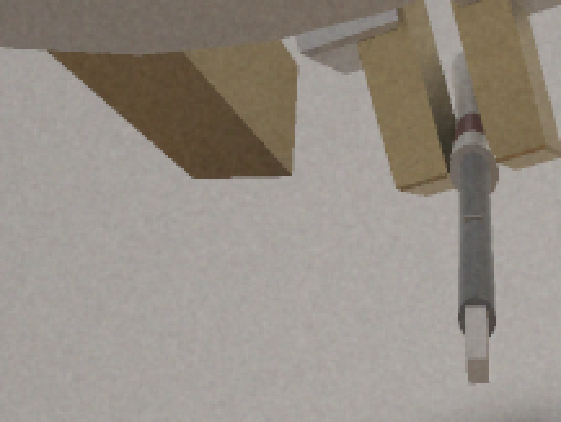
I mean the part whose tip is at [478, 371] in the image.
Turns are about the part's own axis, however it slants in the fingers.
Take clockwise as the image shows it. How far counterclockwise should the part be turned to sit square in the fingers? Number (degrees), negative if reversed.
21
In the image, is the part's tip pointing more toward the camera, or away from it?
Toward
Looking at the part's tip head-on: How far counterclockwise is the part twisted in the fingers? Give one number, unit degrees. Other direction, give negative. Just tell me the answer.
-21
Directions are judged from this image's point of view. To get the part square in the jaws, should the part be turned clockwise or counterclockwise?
Counterclockwise
